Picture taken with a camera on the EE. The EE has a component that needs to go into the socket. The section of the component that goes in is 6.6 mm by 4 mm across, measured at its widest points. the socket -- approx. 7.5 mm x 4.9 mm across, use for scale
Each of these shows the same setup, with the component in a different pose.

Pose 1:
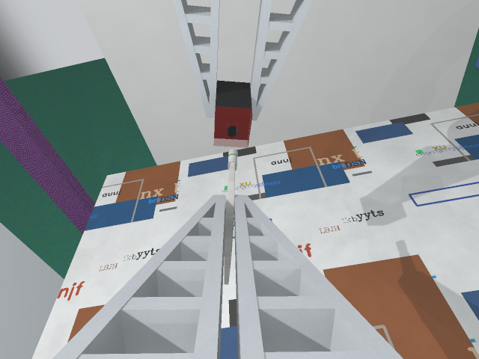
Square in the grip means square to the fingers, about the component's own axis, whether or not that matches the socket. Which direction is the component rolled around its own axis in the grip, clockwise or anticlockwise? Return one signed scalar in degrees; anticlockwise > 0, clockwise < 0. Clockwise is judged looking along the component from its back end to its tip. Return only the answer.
0.0

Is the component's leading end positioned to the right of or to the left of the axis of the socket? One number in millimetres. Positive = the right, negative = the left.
0.4

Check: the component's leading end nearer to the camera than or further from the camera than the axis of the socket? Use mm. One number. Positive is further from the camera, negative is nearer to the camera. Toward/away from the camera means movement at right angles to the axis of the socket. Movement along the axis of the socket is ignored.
-4.4

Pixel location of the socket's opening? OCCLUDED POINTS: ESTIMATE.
[232, 131]

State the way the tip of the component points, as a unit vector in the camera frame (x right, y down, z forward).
[0.02, -0.75, 0.66]

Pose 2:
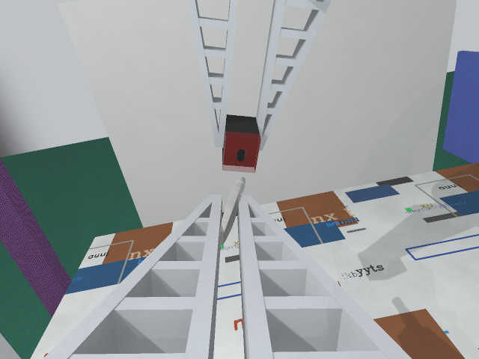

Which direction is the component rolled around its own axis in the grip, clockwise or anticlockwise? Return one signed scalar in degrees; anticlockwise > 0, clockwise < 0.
-5.4

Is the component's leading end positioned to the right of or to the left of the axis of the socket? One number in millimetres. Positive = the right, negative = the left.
-1.3

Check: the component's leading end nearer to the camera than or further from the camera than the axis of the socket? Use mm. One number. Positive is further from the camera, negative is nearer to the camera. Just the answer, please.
3.3

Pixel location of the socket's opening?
[241, 155]

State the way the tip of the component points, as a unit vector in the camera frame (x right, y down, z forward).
[0.11, -0.27, 0.96]

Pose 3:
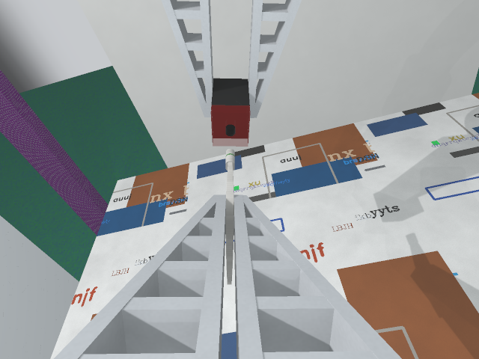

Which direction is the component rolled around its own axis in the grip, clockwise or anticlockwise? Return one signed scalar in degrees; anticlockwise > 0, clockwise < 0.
0.0

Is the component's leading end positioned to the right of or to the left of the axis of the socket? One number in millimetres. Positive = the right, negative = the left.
0.0

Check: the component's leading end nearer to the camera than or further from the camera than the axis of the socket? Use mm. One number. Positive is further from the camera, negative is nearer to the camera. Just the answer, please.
0.0

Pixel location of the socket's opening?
[230, 130]

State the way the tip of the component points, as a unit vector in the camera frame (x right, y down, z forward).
[-0.02, -0.75, 0.66]

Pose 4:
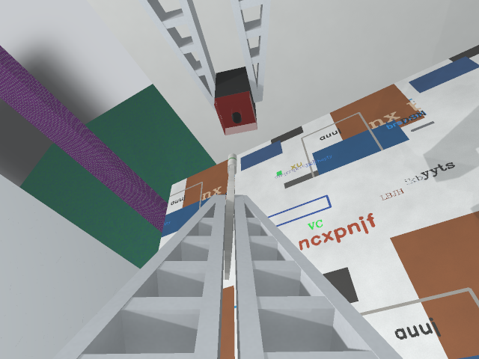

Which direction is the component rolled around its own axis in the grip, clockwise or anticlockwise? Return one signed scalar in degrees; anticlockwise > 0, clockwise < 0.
-0.1

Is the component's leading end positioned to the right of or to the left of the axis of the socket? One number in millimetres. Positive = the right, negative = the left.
-2.2

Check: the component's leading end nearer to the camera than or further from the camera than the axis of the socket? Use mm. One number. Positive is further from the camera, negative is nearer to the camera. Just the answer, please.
0.1

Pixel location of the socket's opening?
[236, 117]

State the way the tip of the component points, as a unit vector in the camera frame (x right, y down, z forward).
[0.01, -0.67, 0.74]

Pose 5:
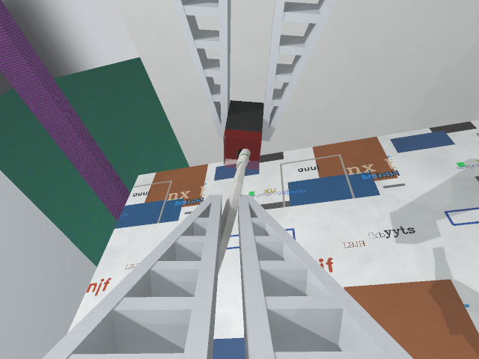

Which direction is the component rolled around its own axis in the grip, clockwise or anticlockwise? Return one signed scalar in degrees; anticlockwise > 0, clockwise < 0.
-22.2

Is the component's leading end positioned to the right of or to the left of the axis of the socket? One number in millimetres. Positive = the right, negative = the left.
1.4

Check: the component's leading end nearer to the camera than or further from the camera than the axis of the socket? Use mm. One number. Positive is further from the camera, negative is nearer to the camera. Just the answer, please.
-11.7

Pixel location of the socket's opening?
[241, 154]

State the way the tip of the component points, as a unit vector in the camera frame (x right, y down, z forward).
[0.19, -0.76, 0.62]

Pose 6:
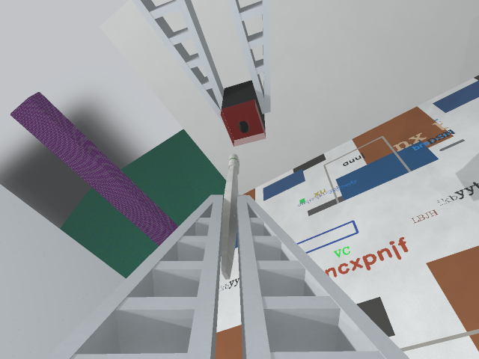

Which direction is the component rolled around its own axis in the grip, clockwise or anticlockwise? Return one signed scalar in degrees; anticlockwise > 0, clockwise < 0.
18.0

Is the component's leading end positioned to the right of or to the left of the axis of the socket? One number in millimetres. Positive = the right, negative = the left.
-3.8

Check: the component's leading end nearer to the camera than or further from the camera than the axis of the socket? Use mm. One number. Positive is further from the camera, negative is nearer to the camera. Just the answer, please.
0.9

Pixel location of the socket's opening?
[243, 127]

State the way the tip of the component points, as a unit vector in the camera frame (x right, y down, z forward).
[0.04, -0.67, 0.74]

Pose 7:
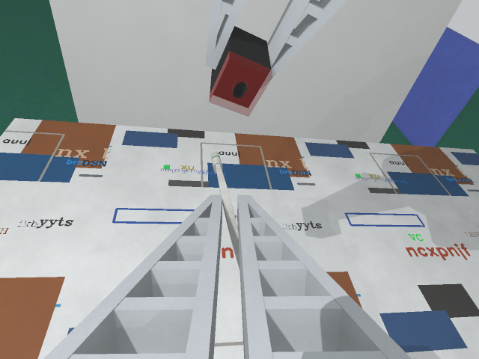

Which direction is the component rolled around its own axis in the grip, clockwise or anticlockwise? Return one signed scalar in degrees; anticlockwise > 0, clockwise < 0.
5.2

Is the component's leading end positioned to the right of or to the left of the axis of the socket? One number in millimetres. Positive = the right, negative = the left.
-10.1

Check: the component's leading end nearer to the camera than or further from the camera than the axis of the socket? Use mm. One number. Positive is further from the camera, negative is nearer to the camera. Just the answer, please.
29.4

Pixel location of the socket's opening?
[239, 90]

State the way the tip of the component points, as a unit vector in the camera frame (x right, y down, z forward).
[-0.21, -0.71, 0.67]

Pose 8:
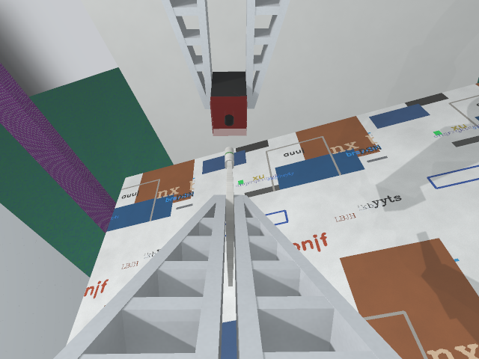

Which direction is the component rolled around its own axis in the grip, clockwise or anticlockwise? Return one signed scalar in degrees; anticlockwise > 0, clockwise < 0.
0.0

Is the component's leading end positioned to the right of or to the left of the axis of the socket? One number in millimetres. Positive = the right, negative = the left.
0.2

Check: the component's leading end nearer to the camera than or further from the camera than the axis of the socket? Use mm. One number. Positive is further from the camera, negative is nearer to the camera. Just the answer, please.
-3.6

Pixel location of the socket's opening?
[229, 120]

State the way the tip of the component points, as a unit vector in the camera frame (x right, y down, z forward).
[-0.03, -0.78, 0.62]
